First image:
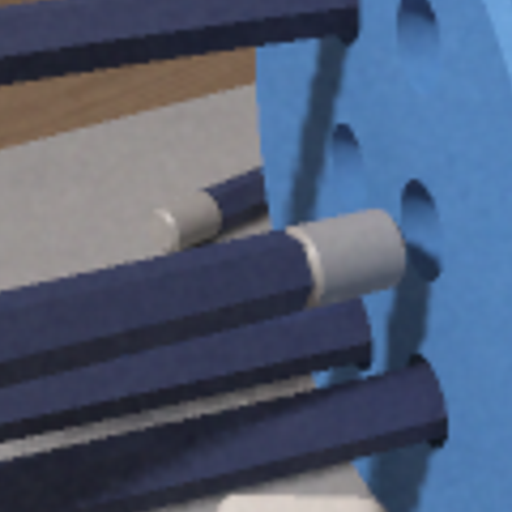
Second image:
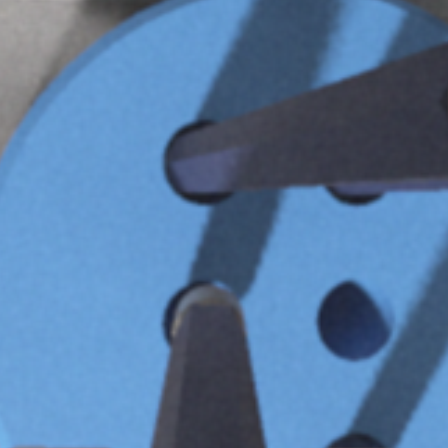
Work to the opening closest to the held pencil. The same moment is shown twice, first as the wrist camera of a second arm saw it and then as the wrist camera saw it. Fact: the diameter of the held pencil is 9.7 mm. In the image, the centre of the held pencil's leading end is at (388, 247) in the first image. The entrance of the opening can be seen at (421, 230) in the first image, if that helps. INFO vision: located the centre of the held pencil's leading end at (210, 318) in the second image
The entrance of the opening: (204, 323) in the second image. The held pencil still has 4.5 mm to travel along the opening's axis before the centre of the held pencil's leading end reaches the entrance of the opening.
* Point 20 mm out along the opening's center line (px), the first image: (265, 261)
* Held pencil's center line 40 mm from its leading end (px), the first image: (83, 319)
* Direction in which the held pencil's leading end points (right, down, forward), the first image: [0.73, -0.18, 0.66]
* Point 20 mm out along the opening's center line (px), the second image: (235, 340)
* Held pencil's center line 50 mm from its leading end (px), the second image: (209, 409)
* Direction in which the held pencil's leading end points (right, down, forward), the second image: [0.00, -0.11, 0.99]
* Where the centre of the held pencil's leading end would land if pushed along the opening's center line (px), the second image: (204, 314)
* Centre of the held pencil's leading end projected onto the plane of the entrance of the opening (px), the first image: (422, 240)
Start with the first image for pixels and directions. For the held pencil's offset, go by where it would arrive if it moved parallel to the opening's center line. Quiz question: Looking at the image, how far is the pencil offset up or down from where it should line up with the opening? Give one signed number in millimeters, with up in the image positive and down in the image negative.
-1.1 mm
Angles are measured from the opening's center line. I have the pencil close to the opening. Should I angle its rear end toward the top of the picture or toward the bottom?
Top
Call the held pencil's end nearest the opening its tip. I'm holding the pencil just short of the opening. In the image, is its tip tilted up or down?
Up
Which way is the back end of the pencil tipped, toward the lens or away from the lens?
Toward the lens
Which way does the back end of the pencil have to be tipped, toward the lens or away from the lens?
Away from the lens
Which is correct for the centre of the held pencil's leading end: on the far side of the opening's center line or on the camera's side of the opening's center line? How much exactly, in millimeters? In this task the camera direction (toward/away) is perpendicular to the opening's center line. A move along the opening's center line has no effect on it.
Far side, 0.5 mm
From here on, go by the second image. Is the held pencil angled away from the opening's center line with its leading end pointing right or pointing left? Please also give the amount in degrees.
Right, 12 degrees
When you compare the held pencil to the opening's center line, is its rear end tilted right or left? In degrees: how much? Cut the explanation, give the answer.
Left, 12 degrees
